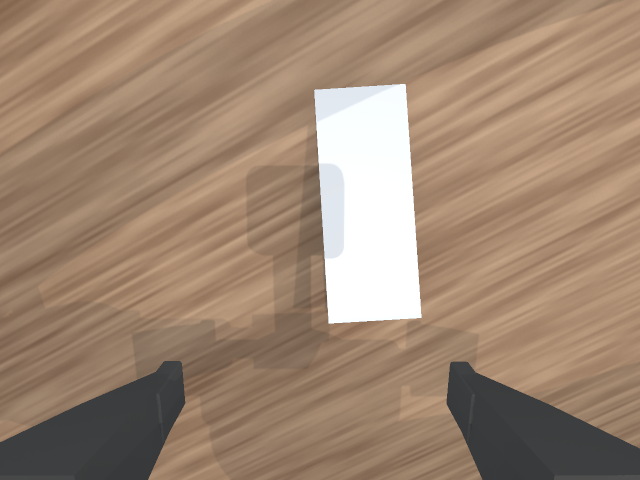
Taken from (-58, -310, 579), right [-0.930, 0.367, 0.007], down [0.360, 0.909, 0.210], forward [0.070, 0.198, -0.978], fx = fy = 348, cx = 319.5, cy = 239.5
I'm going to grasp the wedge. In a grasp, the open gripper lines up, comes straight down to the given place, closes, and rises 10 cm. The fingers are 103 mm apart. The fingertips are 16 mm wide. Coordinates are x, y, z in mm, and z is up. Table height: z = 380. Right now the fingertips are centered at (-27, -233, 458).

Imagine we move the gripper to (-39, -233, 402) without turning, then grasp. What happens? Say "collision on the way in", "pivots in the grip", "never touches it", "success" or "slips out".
success
